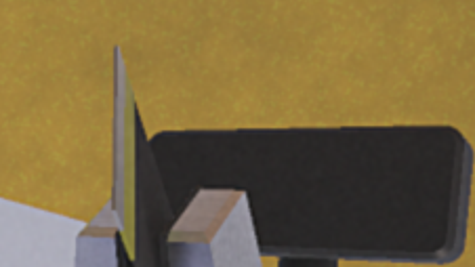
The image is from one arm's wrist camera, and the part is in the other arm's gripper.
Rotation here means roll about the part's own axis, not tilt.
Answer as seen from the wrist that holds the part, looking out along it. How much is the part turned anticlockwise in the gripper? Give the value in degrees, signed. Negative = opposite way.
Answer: -15
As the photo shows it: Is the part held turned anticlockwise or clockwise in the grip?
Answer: anticlockwise
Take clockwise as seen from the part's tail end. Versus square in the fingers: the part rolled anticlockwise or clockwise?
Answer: clockwise
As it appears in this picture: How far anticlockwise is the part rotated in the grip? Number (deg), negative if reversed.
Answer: 15
